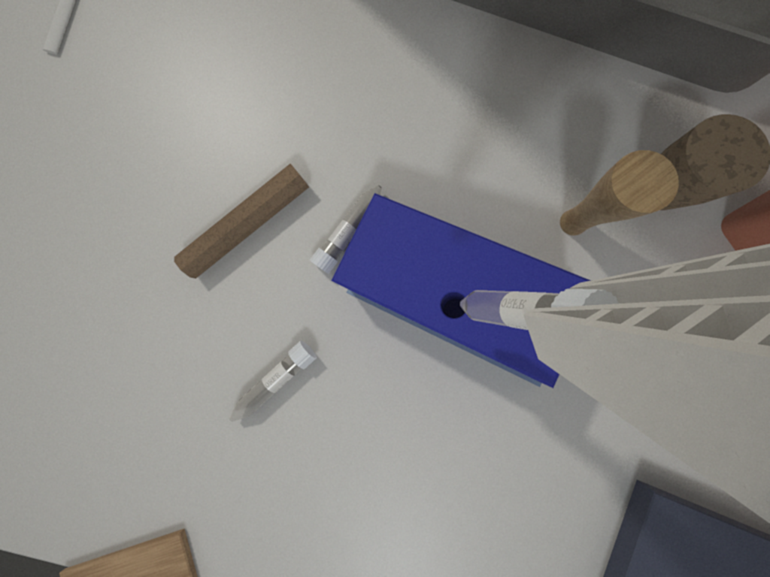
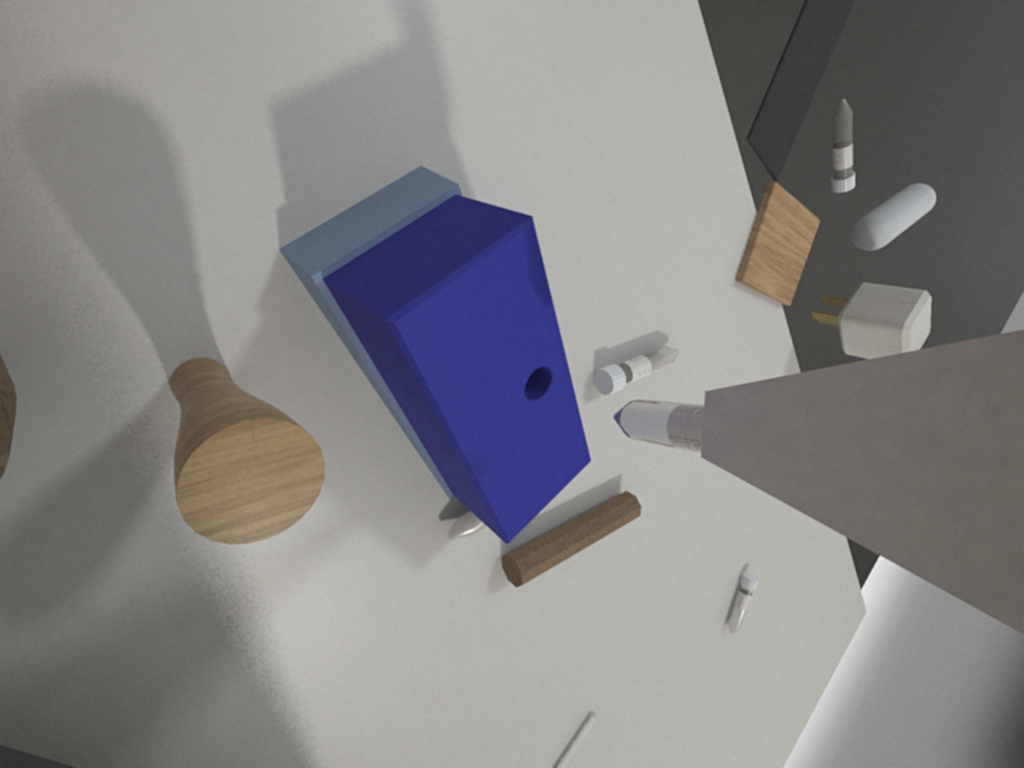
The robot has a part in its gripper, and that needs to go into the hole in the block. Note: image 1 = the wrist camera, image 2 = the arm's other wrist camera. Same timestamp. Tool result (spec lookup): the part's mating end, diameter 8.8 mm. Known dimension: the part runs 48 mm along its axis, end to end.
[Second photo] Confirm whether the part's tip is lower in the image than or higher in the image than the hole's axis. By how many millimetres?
Higher, 2.7 mm
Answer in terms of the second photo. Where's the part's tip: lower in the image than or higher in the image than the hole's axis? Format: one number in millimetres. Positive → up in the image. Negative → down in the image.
2.7
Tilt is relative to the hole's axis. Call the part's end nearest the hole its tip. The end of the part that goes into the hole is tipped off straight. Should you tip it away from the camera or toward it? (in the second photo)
toward
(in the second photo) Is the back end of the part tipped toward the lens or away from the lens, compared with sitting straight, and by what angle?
Toward the lens, 31.6°
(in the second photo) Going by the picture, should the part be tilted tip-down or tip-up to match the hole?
tip-up
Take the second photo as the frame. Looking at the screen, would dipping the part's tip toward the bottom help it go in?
No
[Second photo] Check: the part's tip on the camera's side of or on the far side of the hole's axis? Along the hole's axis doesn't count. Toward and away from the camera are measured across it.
Camera's side
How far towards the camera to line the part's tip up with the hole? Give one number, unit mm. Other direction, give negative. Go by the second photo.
-3.1
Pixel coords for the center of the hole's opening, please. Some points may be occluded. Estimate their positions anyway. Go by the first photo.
(454, 305)
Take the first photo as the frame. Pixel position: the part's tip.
(463, 303)
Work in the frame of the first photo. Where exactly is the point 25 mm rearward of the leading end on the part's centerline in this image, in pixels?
(519, 309)
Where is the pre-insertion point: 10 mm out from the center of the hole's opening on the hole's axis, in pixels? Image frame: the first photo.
(453, 302)
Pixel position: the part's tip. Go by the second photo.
(617, 416)
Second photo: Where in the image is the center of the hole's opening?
(539, 384)
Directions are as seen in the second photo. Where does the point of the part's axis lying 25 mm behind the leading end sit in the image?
(692, 427)
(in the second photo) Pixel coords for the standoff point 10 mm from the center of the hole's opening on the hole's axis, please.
(566, 400)
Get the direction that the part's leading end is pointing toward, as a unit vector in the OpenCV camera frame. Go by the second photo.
[-0.35, -0.01, 0.94]
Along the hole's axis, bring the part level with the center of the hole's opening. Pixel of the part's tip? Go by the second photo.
(538, 372)
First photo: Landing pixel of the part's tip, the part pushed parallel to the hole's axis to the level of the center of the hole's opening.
(463, 311)
